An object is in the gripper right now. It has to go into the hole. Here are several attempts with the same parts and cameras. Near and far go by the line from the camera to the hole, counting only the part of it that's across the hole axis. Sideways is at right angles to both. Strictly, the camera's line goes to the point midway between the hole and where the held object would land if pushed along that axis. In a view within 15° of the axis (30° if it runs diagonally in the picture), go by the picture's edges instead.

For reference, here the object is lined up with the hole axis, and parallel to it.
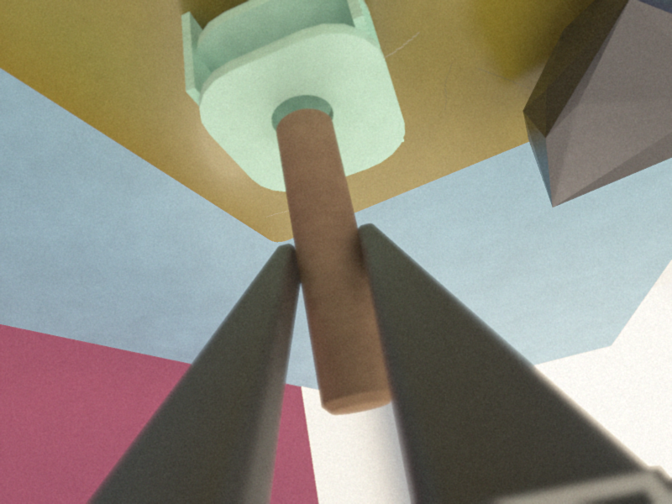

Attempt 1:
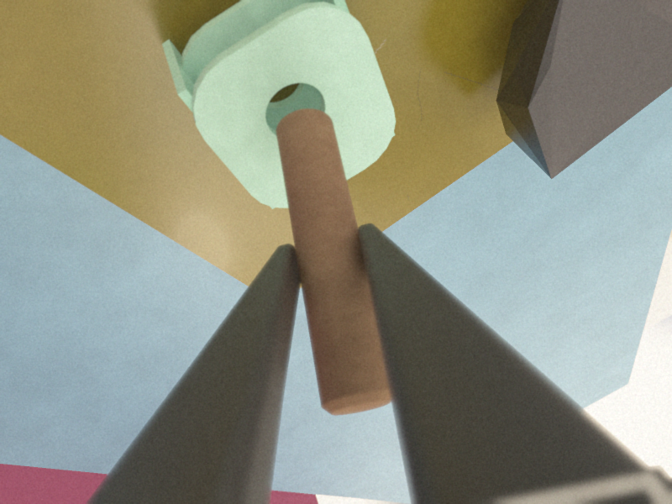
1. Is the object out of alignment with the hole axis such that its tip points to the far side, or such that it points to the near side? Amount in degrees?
Near side, 9°
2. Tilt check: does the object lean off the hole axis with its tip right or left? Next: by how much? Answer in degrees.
Right, 15°
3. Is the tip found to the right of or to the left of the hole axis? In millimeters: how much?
Right, 0.1 mm
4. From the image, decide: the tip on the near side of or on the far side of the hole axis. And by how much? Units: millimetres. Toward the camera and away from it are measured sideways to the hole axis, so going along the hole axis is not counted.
Far side, 2.3 mm
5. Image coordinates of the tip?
(303, 125)

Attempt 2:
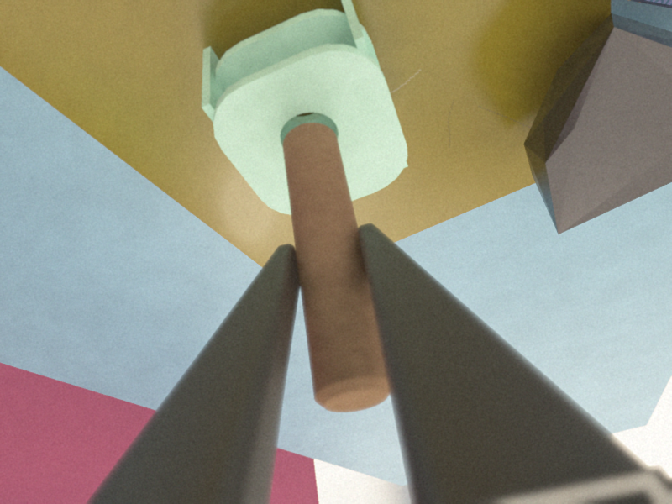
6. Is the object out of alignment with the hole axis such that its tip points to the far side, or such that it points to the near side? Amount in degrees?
0°
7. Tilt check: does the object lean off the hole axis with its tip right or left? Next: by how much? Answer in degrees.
0°
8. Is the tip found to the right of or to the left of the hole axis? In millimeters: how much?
Left, 0.2 mm
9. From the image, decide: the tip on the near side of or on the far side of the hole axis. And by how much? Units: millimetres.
Near side, 2.0 mm
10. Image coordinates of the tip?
(309, 141)

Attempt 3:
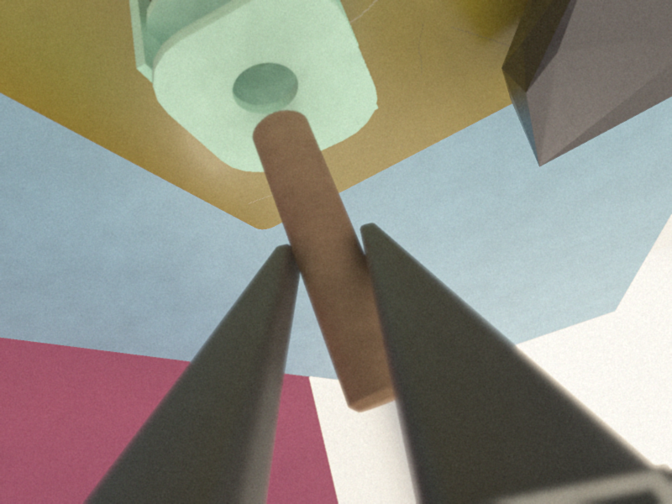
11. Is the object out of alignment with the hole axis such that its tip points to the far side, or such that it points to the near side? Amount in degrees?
Near side, 1°
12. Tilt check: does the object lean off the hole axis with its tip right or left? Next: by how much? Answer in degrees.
Left, 5°
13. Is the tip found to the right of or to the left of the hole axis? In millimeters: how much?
Right, 1.0 mm
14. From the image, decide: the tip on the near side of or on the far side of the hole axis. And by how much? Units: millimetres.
Far side, 9.2 mm
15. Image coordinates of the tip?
(279, 127)

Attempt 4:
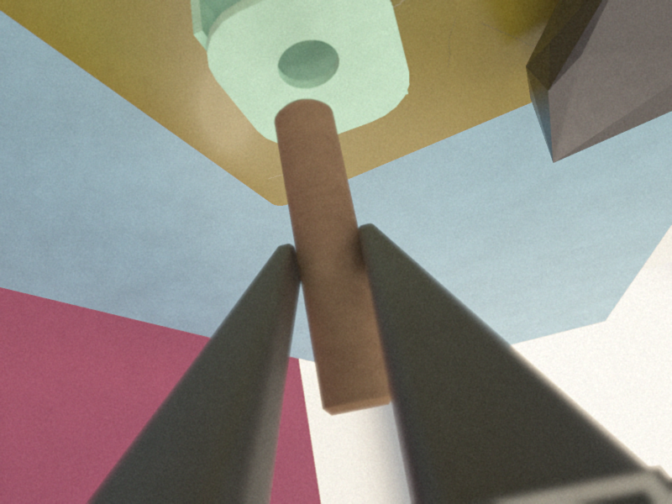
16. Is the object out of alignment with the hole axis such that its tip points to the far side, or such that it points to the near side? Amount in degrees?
Near side, 5°
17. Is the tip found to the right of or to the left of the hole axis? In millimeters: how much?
Left, 5.0 mm
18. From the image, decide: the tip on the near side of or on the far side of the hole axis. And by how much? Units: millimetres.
0.0 mm
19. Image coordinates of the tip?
(302, 113)

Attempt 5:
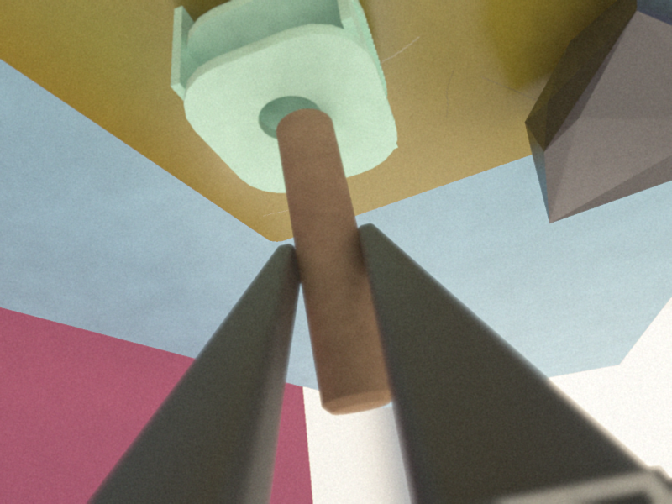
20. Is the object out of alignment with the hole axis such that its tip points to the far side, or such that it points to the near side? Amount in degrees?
0°
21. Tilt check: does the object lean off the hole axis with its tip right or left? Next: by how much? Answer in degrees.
Left, 4°
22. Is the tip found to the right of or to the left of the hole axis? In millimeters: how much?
Right, 4.1 mm
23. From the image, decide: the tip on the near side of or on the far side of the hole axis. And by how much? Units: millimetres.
Far side, 2.4 mm
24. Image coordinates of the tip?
(303, 125)

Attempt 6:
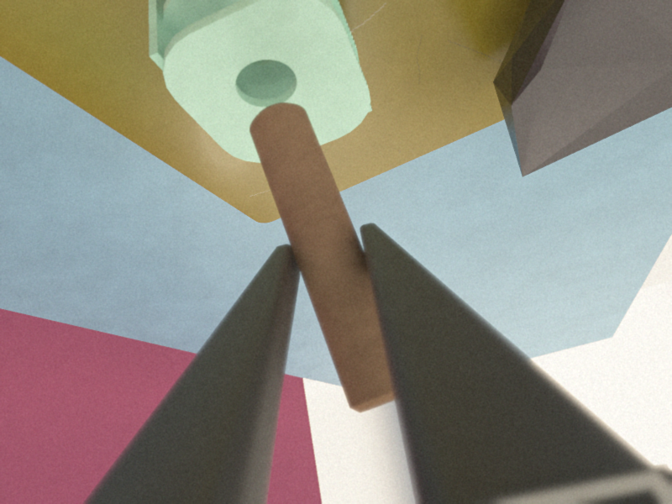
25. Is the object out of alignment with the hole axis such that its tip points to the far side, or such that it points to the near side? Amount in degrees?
Near side, 8°
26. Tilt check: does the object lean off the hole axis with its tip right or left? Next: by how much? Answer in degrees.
Left, 10°
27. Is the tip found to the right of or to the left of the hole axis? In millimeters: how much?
Right, 1.4 mm
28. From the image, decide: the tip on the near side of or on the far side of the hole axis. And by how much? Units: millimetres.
Near side, 4.0 mm
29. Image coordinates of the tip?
(276, 118)

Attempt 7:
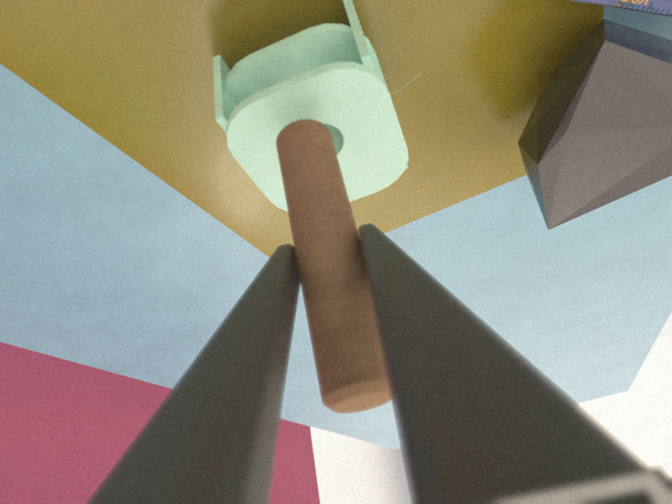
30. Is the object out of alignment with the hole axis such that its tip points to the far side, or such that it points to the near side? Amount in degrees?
Far side, 1°
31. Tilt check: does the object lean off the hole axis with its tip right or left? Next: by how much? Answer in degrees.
Left, 2°
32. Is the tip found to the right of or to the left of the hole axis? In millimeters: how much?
Left, 4.2 mm
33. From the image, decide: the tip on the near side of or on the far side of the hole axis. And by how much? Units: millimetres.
Near side, 13.2 mm
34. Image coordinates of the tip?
(303, 137)
